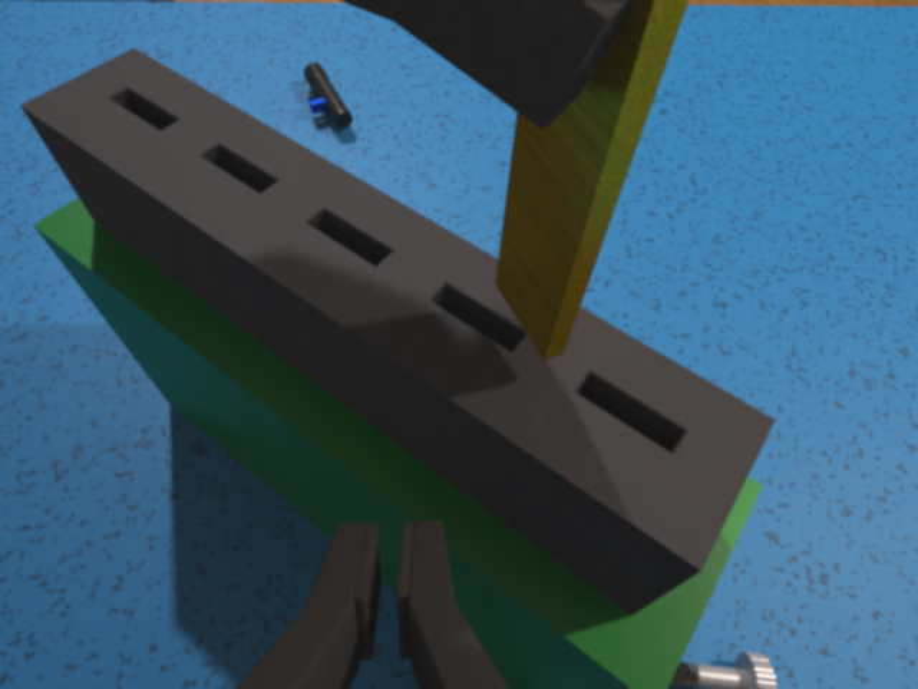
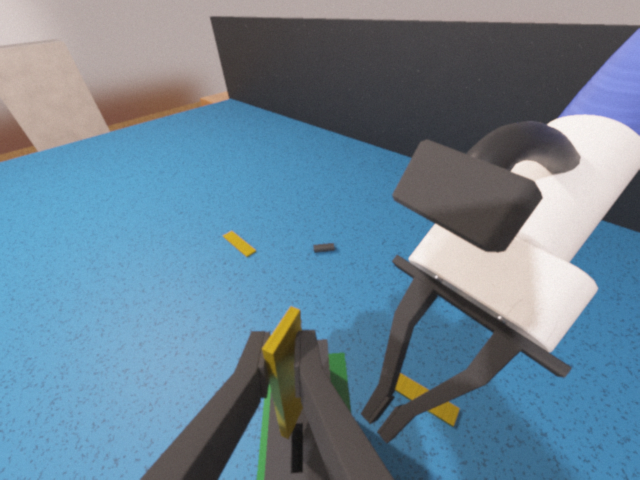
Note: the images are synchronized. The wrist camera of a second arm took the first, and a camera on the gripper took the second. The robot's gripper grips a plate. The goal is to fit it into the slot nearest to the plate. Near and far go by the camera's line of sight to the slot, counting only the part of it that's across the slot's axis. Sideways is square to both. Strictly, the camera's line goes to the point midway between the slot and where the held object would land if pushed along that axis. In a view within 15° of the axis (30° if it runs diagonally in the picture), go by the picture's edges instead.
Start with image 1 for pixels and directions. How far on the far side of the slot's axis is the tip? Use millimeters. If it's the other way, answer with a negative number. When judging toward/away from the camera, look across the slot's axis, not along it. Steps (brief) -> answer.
Image 1: tip at (528, 318), slot at (477, 316)
Image 2: tip at (294, 418), slot at (297, 446)
Let g be the gap along the axis, d the offset away from image 1's camera, and s the offset to the right in image 1
s ≈ 9.5 mm
In image 1 it looks 0.6 mm out along the axis: 0.59 g + 0.81 d - 0.05 s = 0.6
In image 2 it looks 2.8 mm across the axis (right is positive): -1.0 d - 0.09 s = 2.8
Solving: g = 6.8 mm, d = -3.7 mm
Answer: -3.7

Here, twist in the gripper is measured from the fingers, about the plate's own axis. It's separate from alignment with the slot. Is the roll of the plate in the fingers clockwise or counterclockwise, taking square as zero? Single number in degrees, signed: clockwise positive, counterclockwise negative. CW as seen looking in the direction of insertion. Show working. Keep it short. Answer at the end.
Across its tip, its midline runs from (518, 322) to (537, 314)
Square in the fingers, that would run from (521, 325) to (534, 310)
So it's rolled about 26° clockwise
Answer: 26

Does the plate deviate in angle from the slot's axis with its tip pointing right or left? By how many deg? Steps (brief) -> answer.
Tip at (528, 318)
30 mm back along its center line: (554, 204)
If it were straight, that would be at (556, 195)
The difference has a component of 1.3 px left
At about 7.11 px/mm, that's 1.3 / 7.11 = 0.2 mm
Its top leans asin(0.2 / 30) = 0° that way
Answer: 0 degrees

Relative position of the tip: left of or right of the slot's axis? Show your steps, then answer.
Tip at (528, 318), slot at (477, 316)
Gap along the axis ≈ 7.0 mm
Pushed straight in, it lands at (523, 339)
Its miss has a component of 48.9 px right
Scale that way ≈ 5.14 px/mm
Offset = 48.9 / 5.14 = 9.5 mm
Answer: Right

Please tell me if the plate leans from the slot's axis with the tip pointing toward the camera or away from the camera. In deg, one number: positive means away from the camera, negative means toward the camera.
4

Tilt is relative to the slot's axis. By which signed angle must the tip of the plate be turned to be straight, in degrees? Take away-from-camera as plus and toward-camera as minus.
-4°

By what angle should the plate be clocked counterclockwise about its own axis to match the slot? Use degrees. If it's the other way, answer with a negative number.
27

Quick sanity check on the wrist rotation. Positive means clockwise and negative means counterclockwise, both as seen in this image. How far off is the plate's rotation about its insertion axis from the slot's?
27°
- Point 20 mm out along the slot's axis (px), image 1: (485, 246)
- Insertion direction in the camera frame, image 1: [-0.05, 0.56, 0.83]
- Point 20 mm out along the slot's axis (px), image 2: (292, 432)
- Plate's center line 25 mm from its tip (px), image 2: (291, 395)
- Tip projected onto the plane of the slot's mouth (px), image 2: (295, 423)
